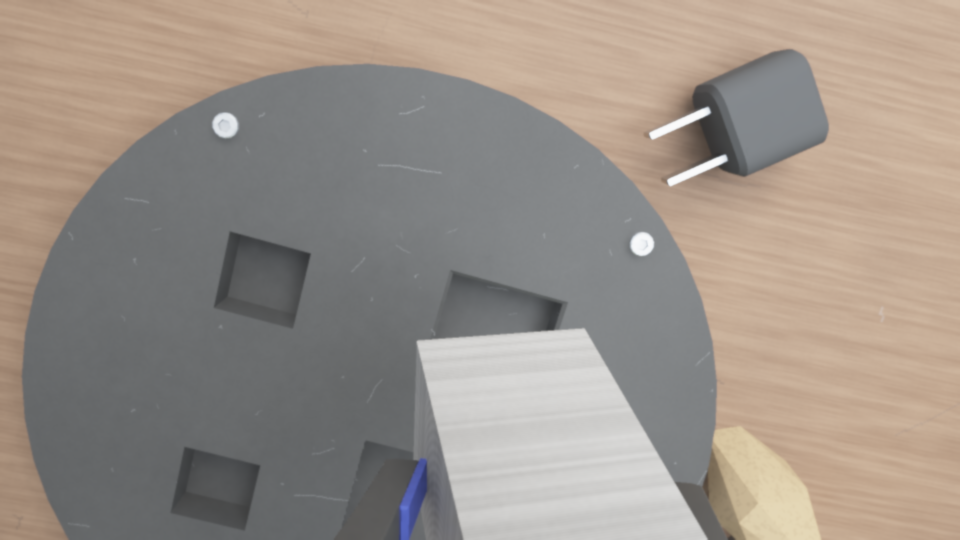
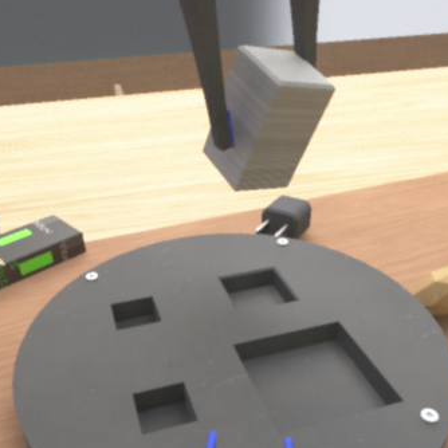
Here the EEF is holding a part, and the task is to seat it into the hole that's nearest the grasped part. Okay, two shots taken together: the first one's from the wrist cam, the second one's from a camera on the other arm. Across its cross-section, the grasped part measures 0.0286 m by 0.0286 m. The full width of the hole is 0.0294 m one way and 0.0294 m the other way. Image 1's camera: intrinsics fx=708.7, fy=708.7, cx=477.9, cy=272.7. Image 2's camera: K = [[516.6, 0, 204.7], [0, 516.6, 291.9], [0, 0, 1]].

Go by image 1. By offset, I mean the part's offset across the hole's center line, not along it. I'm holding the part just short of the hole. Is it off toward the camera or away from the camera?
It's off toward the camera.
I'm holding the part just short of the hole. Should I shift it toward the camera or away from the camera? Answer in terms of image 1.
I should shift it away from the camera.
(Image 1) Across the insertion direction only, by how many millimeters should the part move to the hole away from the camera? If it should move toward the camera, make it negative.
+10 mm
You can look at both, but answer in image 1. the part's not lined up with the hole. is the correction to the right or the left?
to the right
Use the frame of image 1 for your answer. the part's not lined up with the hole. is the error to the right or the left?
to the left
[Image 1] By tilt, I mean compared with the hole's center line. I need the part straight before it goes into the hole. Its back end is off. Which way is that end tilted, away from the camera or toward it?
Away from the camera.
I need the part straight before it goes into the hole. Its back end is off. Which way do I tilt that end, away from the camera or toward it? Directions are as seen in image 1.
Toward the camera.
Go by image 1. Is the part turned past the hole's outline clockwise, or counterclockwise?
counterclockwise
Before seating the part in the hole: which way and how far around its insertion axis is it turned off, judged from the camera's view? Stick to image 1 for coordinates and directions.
counterclockwise 14°
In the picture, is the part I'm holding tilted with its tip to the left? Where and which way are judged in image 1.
Yes
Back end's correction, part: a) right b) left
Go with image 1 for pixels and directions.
b
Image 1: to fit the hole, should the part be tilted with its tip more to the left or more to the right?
right
